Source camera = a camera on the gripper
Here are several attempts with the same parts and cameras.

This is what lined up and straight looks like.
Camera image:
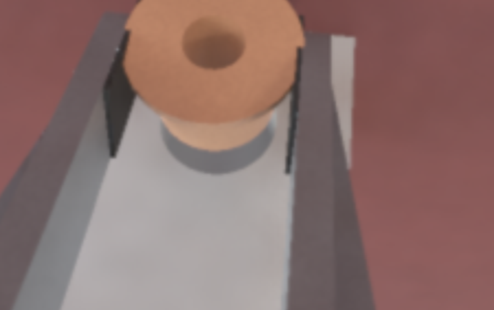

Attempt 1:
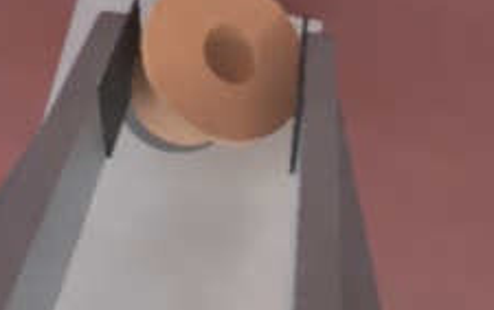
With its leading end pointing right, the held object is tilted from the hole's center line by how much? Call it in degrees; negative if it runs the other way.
-21

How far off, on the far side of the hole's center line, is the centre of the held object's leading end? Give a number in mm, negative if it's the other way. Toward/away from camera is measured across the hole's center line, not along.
-0.1

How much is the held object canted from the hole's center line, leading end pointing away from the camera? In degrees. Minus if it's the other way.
4
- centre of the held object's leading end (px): (183, 87)
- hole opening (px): (180, 96)

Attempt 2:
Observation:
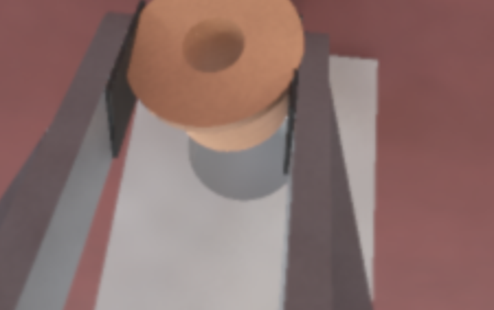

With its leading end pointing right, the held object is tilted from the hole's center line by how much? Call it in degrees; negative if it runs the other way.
10

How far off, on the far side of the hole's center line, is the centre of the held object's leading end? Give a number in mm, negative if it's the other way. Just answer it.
3.7

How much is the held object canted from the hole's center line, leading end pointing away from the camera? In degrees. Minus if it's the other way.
-2
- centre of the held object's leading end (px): (234, 96)
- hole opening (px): (245, 145)

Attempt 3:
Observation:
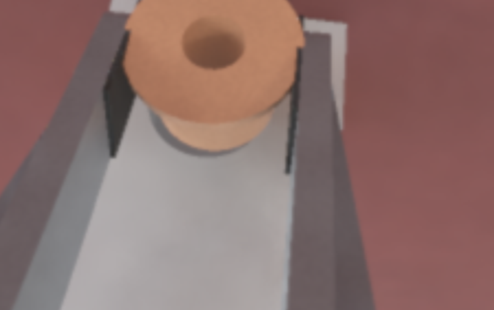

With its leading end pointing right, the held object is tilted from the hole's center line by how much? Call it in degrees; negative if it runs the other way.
3

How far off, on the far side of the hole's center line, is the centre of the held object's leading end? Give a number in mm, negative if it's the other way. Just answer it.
-1.7

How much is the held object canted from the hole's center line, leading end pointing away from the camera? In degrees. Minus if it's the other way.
0
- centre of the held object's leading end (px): (217, 95)
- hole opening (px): (208, 102)

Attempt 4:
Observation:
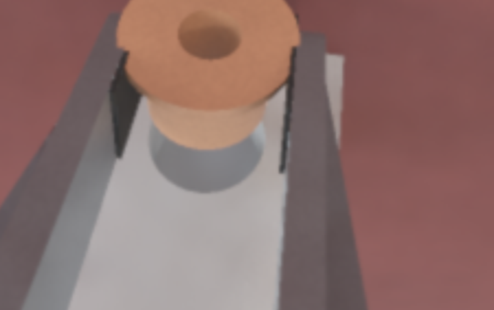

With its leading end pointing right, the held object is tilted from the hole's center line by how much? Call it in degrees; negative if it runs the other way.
-2

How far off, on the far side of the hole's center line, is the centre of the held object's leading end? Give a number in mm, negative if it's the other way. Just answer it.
2.0

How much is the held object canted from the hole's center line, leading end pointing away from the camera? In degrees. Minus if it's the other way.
-6
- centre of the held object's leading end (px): (207, 97)
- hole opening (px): (207, 137)

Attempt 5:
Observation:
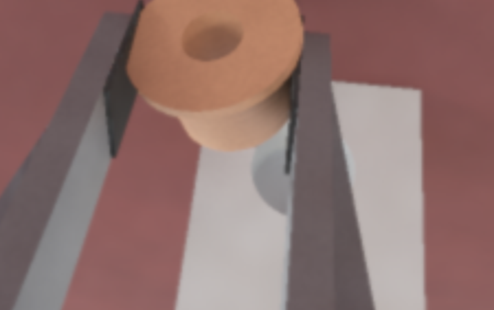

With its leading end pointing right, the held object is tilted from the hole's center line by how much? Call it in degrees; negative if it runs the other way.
13

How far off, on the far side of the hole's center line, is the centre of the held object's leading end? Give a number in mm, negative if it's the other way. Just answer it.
0.2

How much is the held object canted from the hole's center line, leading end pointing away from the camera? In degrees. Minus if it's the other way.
-6
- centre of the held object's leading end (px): (237, 99)
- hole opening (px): (303, 168)

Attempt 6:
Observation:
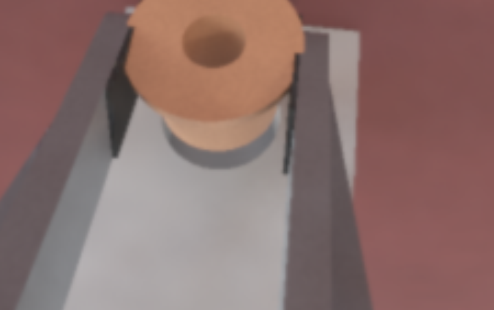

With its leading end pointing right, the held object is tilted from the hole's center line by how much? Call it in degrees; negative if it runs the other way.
2

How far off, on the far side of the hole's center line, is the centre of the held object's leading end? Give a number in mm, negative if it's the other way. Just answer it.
0.0

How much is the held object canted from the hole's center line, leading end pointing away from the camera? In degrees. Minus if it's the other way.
-1
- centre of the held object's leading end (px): (220, 96)
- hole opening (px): (221, 114)

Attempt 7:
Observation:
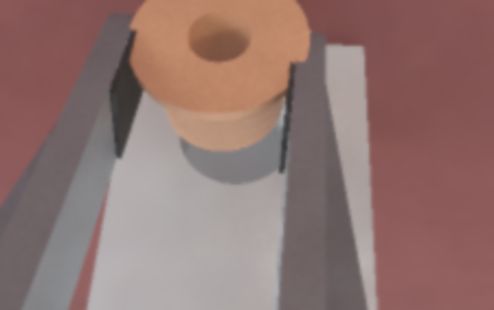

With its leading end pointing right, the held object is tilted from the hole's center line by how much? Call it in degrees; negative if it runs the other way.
2

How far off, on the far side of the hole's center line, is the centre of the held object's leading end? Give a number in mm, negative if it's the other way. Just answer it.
-0.1

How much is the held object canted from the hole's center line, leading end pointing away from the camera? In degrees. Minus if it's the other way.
-1
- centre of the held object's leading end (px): (225, 98)
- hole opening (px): (237, 131)
